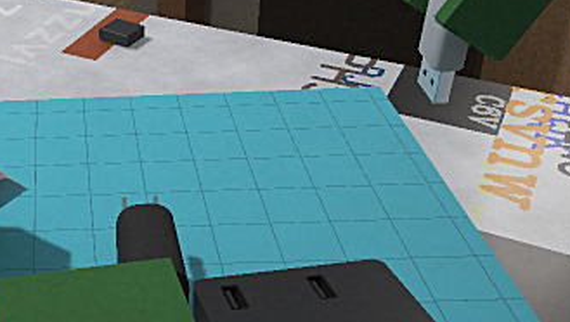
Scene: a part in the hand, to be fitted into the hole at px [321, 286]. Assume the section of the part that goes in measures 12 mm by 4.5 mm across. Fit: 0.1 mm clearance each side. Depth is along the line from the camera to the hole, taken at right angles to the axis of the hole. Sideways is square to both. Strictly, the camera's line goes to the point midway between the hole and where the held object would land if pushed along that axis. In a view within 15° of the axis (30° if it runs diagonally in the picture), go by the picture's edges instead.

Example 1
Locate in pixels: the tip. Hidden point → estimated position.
x=432, y=92
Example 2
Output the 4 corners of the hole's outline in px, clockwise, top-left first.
x=307, y=277, x=320, y=275, x=336, y=296, x=321, y=298
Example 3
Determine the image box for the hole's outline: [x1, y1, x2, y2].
[307, 275, 336, 298]
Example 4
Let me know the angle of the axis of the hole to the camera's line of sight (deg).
57
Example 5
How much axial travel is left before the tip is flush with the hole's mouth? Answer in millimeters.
69.2 mm
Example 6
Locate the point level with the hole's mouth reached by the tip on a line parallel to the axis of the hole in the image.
x=415, y=286
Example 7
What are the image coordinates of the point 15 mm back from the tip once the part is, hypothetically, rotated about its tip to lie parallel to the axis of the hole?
x=436, y=45
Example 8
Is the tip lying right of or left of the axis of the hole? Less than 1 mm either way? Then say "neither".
right
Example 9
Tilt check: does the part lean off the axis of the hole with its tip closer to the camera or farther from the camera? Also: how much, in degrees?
11 deg farther
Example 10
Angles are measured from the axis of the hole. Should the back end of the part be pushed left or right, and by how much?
Left, 6°
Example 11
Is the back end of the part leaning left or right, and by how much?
Right, 6°
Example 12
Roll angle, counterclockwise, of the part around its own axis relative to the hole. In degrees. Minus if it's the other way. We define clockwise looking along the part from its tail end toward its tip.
-5
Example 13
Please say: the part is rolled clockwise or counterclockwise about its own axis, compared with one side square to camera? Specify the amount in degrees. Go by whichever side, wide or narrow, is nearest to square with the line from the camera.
29 deg counterclockwise
